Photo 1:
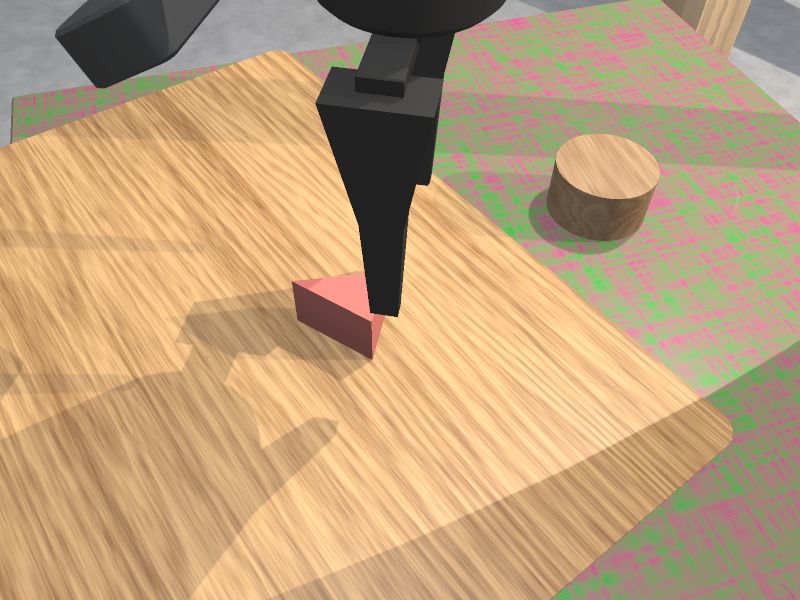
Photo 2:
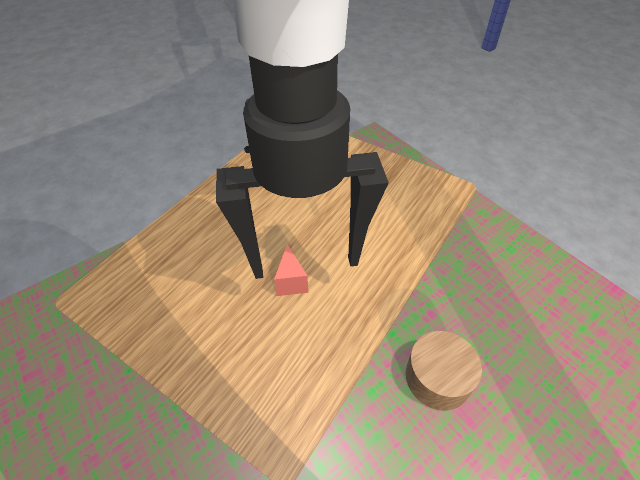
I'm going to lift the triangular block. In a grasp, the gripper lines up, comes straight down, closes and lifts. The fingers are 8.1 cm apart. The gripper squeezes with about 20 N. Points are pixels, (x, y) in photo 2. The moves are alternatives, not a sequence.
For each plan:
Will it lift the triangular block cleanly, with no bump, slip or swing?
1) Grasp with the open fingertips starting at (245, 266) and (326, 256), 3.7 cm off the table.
No.
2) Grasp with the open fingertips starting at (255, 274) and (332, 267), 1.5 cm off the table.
Yes.
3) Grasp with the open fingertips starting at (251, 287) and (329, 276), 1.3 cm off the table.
Yes.
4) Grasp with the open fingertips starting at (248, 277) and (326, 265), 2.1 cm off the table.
Yes.
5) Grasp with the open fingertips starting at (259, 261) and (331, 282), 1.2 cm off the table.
Yes.
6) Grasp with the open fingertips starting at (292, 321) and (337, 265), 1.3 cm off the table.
No.
